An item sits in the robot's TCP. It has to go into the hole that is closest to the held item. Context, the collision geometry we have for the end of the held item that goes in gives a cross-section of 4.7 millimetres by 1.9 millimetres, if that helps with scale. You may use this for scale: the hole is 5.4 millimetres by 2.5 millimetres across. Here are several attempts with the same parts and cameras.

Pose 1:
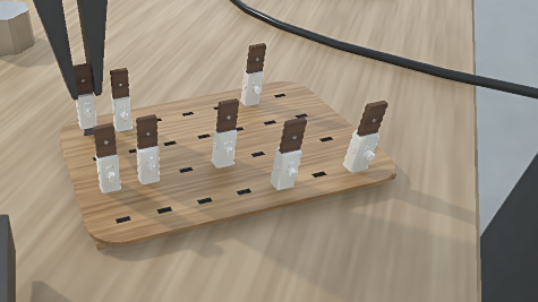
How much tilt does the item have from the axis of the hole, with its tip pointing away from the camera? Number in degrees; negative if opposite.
0

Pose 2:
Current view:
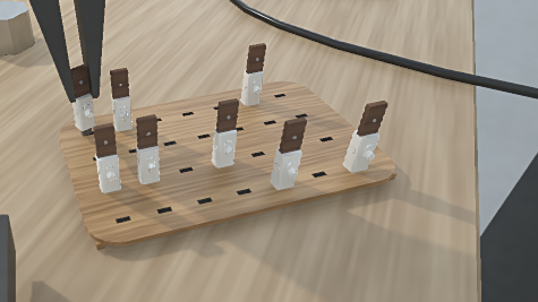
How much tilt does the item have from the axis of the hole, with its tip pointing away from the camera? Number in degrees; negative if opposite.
3

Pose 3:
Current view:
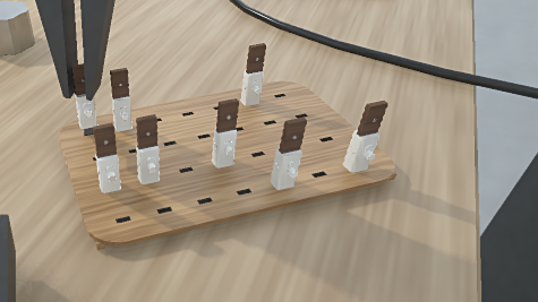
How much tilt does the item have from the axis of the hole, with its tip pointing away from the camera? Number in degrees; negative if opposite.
0
